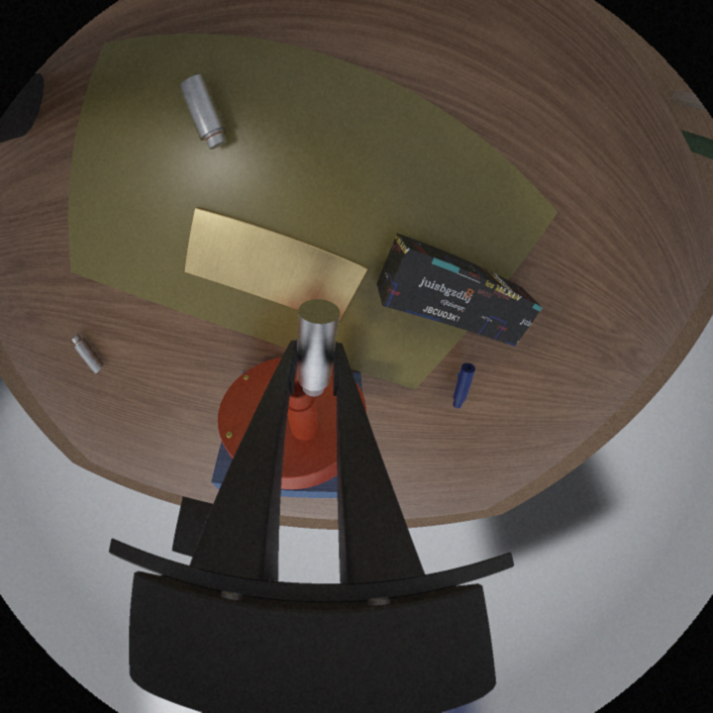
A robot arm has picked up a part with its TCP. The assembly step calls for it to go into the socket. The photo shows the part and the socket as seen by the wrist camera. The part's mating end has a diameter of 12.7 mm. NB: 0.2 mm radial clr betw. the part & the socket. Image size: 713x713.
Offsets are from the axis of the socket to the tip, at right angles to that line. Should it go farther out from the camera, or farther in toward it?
Farther out from the camera, 4 mm.

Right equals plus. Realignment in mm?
-9 mm

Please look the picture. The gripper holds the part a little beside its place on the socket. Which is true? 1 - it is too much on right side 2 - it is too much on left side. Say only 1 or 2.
1

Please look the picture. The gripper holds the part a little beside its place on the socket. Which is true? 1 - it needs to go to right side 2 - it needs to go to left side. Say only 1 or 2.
2

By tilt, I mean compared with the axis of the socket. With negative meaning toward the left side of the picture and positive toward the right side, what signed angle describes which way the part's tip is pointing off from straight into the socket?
-5°

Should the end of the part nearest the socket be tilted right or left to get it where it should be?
right

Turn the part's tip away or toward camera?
toward

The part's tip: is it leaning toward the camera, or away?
away
